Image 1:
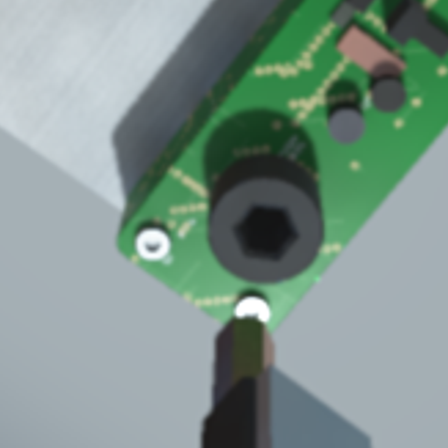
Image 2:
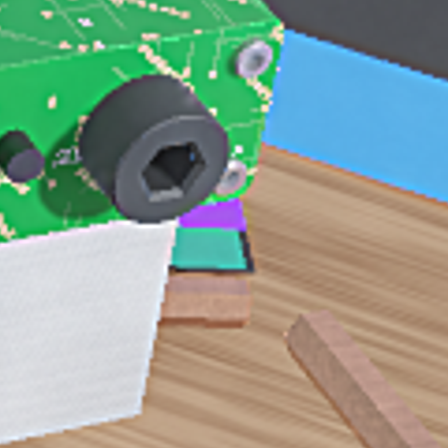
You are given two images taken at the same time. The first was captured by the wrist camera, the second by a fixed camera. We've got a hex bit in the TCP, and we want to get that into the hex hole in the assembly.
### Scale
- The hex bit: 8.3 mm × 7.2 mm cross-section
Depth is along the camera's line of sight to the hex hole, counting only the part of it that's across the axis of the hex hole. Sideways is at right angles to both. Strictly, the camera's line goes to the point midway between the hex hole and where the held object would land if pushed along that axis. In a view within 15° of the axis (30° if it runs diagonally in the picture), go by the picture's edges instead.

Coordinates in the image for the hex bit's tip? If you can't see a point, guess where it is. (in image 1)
(244, 338)
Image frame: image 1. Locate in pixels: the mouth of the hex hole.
(265, 231)
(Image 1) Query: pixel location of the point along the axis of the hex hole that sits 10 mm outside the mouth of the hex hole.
(266, 257)
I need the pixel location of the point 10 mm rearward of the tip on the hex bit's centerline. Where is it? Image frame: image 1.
(244, 373)
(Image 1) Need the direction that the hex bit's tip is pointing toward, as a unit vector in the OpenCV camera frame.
[0.04, -0.31, 0.95]
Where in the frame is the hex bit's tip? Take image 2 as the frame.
(307, 330)
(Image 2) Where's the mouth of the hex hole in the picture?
(172, 171)
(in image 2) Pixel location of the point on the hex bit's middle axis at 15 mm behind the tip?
(362, 397)
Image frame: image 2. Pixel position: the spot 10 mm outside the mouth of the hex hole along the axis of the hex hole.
(205, 212)
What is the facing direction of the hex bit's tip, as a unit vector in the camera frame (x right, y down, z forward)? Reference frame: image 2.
[-0.37, -0.62, 0.69]
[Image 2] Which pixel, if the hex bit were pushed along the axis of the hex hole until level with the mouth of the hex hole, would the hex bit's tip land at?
(185, 180)
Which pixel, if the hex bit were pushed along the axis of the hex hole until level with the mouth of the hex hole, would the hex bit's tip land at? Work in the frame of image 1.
(246, 236)
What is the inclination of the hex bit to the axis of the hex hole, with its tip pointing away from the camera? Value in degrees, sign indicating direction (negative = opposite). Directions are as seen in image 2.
0.0
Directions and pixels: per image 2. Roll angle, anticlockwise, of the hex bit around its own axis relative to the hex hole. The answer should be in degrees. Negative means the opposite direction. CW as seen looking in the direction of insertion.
-1.9
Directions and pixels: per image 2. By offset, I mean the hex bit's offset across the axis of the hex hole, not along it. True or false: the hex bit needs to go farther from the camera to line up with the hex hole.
False
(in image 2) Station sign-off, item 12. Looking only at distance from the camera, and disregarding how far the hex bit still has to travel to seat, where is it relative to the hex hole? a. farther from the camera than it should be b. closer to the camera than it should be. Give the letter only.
a
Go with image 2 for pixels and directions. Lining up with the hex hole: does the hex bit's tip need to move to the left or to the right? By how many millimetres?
left, 0.7 mm
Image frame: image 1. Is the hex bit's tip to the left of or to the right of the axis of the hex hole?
left
